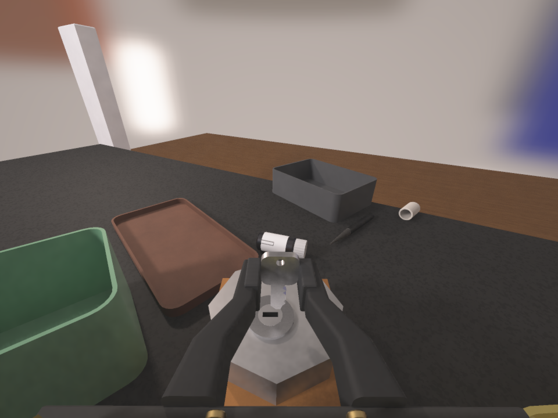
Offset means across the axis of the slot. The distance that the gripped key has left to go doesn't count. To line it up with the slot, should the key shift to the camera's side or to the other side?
the other side
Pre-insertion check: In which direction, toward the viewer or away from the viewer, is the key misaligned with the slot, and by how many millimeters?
Toward the viewer, 3 mm
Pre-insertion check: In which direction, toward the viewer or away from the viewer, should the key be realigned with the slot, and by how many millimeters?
Away from the viewer, 3 mm
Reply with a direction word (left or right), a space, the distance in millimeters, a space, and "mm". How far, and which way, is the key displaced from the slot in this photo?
right 4 mm
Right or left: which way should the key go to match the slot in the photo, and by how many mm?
Left, 4 mm
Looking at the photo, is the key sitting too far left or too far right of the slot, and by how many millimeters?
Too far right, 4 mm
